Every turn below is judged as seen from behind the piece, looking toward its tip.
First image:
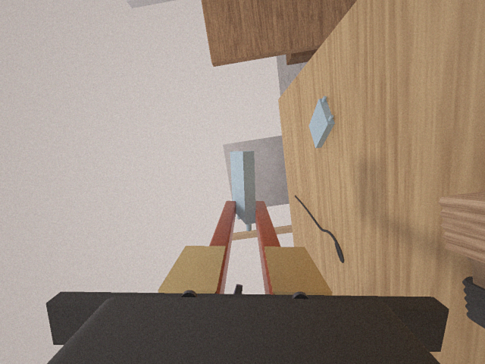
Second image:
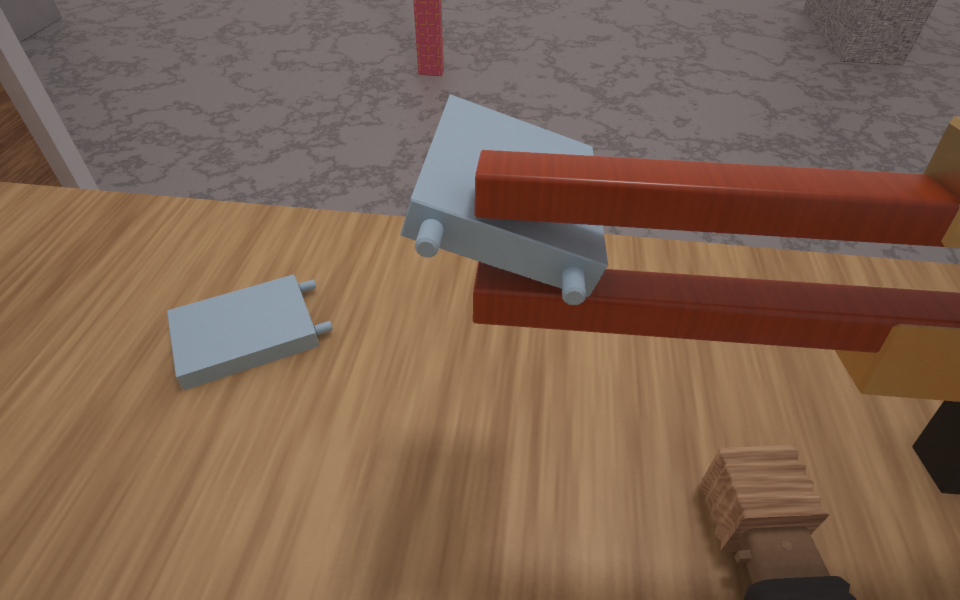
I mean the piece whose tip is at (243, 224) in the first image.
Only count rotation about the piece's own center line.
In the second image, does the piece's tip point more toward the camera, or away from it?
Toward
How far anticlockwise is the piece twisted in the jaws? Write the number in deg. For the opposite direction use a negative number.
17.6
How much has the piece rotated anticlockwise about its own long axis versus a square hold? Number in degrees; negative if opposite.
17.6
